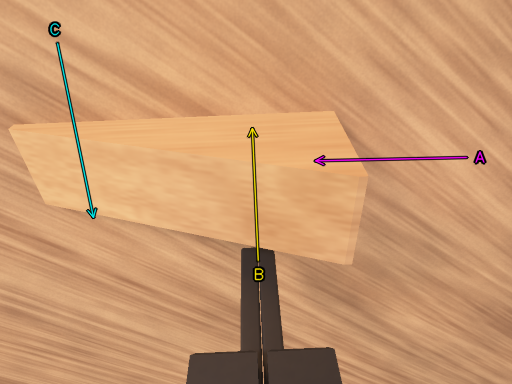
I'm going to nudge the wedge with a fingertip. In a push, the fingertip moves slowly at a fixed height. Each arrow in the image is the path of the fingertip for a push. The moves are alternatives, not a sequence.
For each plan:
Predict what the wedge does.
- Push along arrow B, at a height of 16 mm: It slides, and turns counterclockwise by about 35° (seen from above).
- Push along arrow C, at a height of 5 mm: It slides, and turns counterclockwise by about 35° (seen from above).
